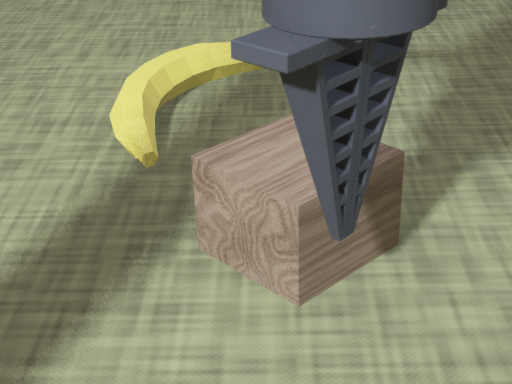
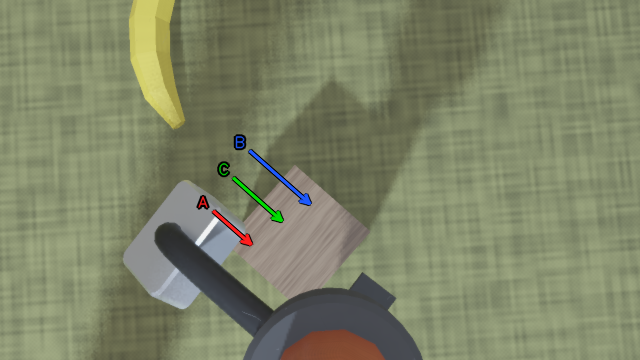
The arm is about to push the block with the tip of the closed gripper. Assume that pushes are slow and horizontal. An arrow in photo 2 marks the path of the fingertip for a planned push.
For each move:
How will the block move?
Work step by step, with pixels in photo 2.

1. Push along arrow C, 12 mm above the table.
Center of mass: (299, 237)
Path: (234, 178) to (281, 220)
The line of the push goes through the center of mass.
That leaves almost no lever to turn it.
Answer: It slides along with almost no turn.
